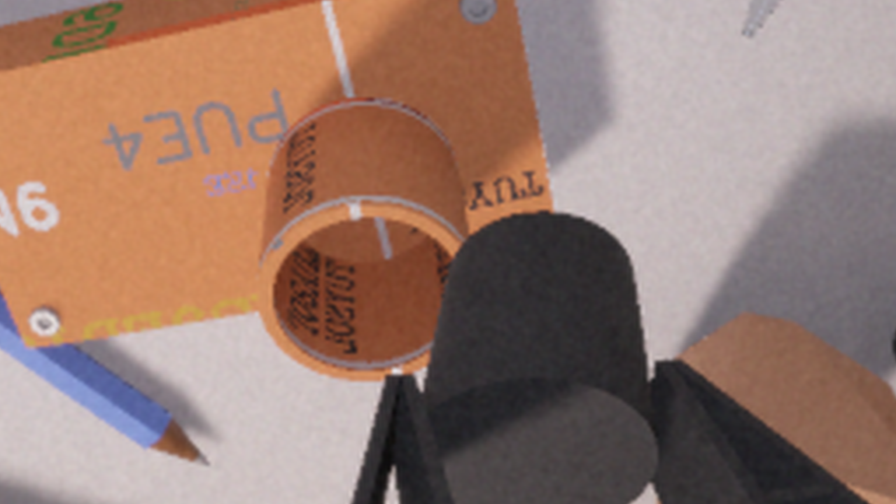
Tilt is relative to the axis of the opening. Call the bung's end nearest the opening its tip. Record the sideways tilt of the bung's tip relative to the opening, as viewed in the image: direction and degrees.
Right, 10°

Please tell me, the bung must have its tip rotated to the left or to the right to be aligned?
To the left.

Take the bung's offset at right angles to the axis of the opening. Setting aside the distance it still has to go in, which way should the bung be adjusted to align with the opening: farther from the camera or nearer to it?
Farther

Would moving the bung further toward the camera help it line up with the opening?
No

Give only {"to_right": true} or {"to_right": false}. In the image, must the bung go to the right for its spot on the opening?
{"to_right": false}

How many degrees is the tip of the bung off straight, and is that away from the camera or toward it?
7°, toward the camera
